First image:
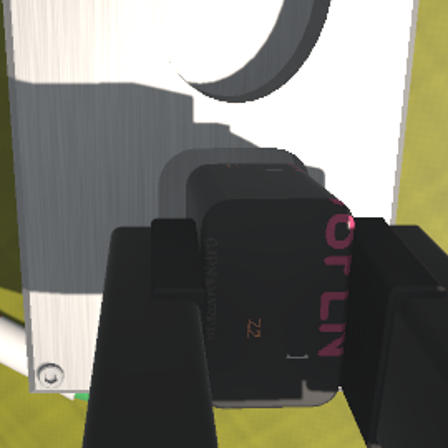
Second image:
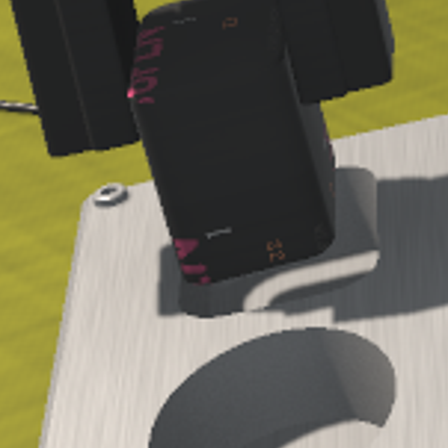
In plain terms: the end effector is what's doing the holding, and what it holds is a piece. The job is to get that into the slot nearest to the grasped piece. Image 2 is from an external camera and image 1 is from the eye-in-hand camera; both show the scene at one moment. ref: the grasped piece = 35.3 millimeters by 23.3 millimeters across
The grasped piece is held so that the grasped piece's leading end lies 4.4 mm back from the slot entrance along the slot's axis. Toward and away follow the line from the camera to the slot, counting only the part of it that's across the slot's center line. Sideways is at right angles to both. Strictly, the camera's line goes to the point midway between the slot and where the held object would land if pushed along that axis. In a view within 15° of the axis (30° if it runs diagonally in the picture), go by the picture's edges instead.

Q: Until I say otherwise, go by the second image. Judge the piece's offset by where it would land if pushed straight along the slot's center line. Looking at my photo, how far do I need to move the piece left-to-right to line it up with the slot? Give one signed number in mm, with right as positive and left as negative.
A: +1.9 mm
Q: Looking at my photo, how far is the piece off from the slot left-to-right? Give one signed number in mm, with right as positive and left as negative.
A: -1.9 mm
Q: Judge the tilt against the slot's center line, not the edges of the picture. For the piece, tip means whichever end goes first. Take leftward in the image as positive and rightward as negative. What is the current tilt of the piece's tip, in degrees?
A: -2°
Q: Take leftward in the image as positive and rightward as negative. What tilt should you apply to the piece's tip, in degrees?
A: 2°
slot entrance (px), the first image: (232, 250)
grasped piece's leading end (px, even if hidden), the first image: (243, 251)
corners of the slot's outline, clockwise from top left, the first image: (158, 148), (312, 147), (299, 344), (158, 345)
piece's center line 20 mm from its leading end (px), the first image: (261, 285)
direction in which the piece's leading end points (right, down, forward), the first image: [-0.03, -0.31, 0.95]
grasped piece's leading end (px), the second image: (262, 220)
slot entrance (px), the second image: (280, 239)
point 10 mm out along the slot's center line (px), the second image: (265, 181)
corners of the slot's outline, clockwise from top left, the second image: (189, 200), (375, 158), (378, 280), (175, 327)
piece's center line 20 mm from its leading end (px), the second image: (228, 104)
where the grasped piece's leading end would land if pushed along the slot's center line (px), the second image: (268, 245)
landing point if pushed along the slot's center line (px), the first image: (240, 244)
